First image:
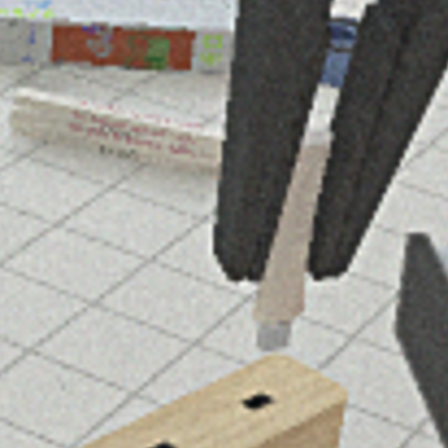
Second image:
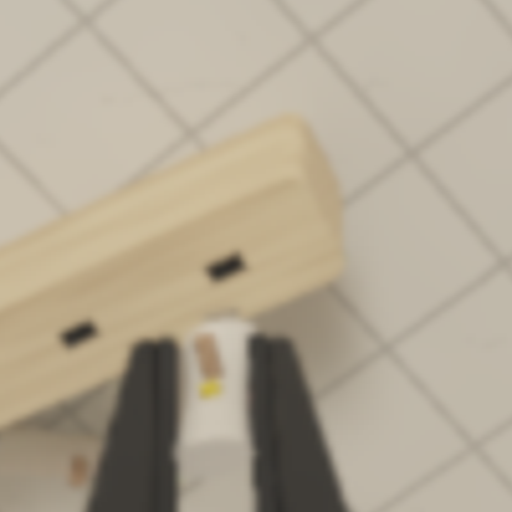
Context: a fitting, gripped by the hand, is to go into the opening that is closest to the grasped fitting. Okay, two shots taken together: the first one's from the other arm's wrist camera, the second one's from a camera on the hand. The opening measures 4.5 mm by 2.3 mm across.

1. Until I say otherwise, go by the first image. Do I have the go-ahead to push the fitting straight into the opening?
Not yet. Turn the fitting 14.0° counterclockwise, as seen from its back end. Move the fitting 0.7 mm left and 1.4 mm away from the camera. Then slide it straight in.
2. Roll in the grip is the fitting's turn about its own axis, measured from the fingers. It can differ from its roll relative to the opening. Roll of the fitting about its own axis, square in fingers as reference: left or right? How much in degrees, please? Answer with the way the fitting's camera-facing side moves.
Unclear from this view: somewhere between 3.0° right and 40.0° right. A closer look or another angle would help.
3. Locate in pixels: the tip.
(271, 347)
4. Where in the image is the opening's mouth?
(257, 401)
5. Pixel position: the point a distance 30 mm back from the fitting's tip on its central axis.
(302, 154)
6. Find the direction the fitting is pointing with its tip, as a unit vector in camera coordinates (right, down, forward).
[-0.06, 0.88, 0.46]
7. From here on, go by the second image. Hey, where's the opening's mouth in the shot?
(225, 268)
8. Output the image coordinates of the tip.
(222, 317)
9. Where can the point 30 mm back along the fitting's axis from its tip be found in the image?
(213, 446)
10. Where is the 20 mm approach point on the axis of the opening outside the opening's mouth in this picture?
(219, 344)
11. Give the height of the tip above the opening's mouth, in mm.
10.2 mm
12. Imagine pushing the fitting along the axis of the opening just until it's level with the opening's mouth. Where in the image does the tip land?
(226, 279)
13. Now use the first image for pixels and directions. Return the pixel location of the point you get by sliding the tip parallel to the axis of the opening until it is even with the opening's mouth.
(262, 407)
